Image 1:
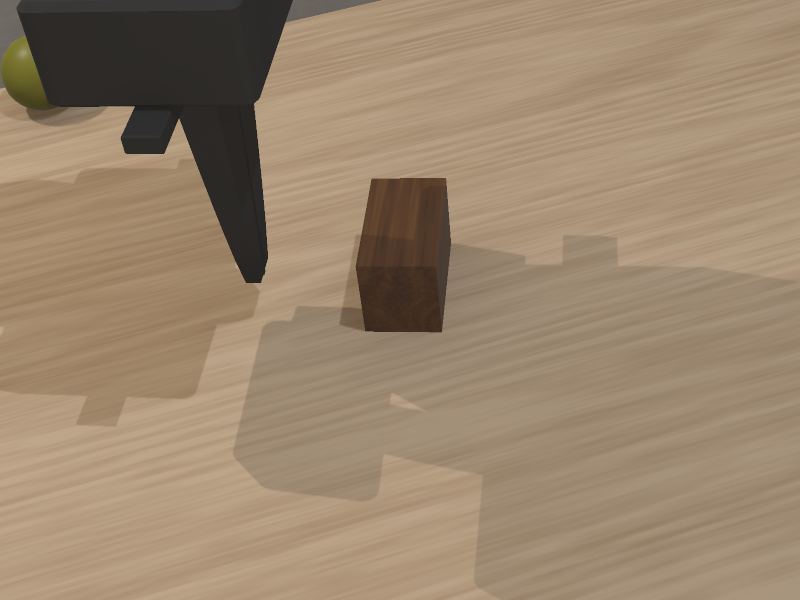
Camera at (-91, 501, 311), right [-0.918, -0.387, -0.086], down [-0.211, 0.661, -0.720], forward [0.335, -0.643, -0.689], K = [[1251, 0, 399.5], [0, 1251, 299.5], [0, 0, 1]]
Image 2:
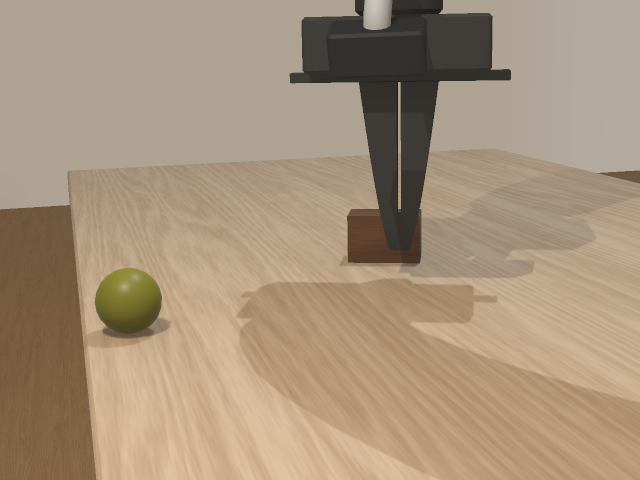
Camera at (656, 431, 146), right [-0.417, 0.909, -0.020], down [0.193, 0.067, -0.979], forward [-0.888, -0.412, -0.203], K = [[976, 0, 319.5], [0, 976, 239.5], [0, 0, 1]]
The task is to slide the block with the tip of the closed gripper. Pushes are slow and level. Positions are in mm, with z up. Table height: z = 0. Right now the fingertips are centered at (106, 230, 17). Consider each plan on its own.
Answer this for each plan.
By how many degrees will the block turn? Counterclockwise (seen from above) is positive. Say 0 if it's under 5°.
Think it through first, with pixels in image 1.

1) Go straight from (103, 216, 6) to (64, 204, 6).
Center of mass: (406, 254)
Path: (286, 273) to (397, 273)
The line of the push goes through the center of mass.
That leaves almost no lever to turn it.
Answer: 0

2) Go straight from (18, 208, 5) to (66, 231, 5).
Center of mass: (406, 254)
Path: (514, 309) to (363, 325)
Looking along the push, its line passes 23 mm left of the center of mass.
Pushing on the left turns it clockwise.
Answer: -51

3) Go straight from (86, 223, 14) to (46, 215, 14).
Center of mass: (406, 254)
Path: (318, 279) to (430, 286)
Looking along the push, its line passes 14 mm right of the center of mass.
Pushing on the right turns it counterclockwise.
Answer: 37
